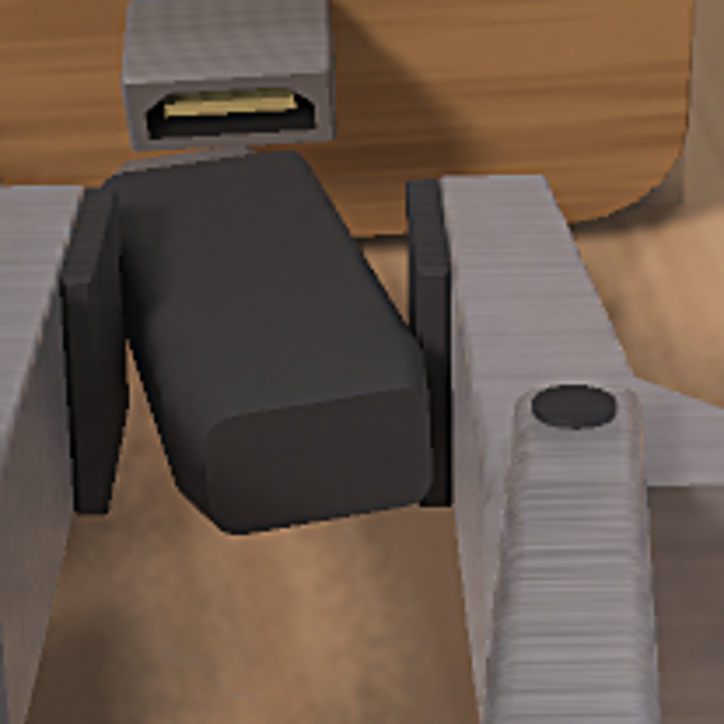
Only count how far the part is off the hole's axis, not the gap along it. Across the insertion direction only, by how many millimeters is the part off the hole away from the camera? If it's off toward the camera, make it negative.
-1 mm
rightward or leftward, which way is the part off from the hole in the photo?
leftward
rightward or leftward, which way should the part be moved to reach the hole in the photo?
rightward
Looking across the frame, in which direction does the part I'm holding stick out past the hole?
To the left.
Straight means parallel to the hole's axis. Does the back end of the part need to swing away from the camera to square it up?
Yes
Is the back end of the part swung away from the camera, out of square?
No
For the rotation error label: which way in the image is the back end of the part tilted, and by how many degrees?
Right, 11°
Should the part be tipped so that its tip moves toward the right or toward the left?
Its tip should move toward the right.
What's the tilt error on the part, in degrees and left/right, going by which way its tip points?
11° left
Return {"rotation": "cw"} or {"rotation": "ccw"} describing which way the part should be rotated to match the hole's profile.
{"rotation": "ccw"}
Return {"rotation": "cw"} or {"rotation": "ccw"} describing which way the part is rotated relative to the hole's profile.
{"rotation": "cw"}
